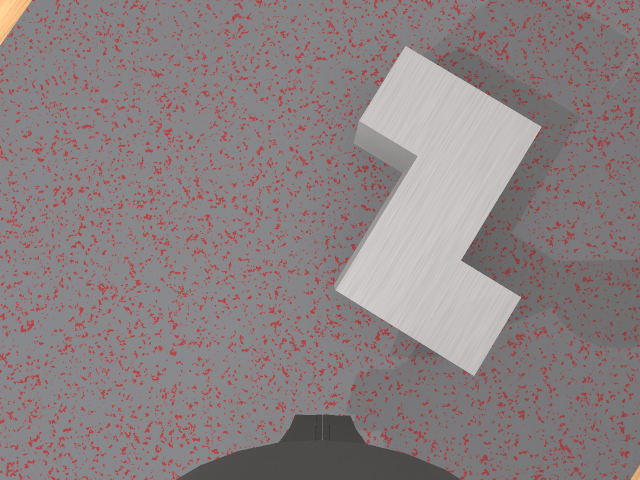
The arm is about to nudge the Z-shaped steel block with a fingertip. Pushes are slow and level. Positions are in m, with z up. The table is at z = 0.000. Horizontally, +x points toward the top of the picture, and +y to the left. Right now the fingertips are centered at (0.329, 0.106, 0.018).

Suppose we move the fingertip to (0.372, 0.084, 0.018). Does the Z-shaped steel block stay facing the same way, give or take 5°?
Yes
